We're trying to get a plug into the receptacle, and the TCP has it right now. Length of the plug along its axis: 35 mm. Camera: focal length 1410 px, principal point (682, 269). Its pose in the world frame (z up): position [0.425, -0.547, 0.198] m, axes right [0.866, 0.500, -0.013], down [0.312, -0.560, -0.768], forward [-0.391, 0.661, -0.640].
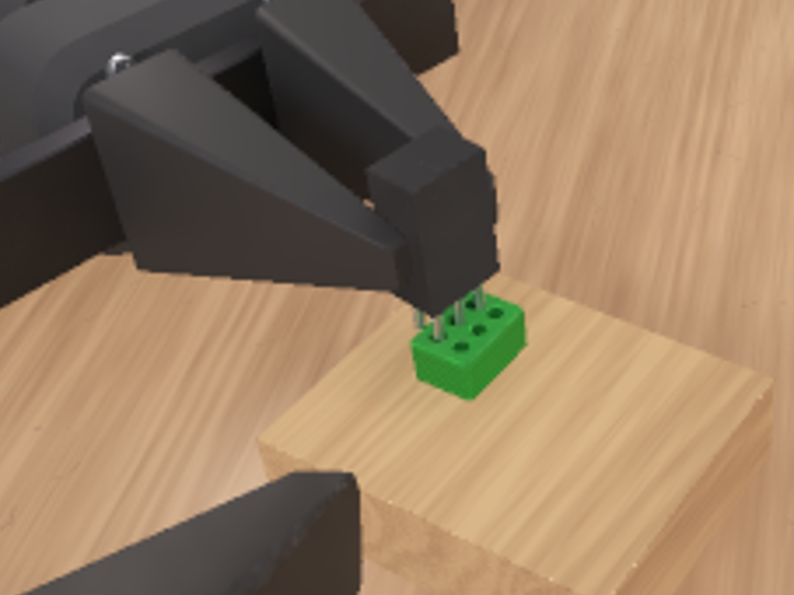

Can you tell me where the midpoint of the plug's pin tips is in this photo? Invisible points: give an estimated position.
(450, 316)

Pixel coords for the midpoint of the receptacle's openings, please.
(467, 323)

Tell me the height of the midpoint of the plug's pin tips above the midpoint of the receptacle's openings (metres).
0.0001 m

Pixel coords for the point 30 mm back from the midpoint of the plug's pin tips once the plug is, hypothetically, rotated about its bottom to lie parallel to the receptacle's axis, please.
(429, 182)

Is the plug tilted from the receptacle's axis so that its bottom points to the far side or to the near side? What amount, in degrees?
0°

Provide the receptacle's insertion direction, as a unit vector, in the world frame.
[0.00, 0.00, -1.00]

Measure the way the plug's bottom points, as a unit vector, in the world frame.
[0.00, 0.00, -1.00]

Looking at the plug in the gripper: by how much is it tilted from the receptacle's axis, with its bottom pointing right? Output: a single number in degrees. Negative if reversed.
0

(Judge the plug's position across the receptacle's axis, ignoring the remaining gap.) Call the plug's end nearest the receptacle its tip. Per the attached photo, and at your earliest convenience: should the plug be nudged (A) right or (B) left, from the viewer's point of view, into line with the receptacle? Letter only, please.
A

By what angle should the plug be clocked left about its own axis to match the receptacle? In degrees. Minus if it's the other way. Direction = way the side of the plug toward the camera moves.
-9

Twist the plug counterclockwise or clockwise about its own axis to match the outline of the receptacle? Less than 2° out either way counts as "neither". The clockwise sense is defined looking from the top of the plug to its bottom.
counterclockwise
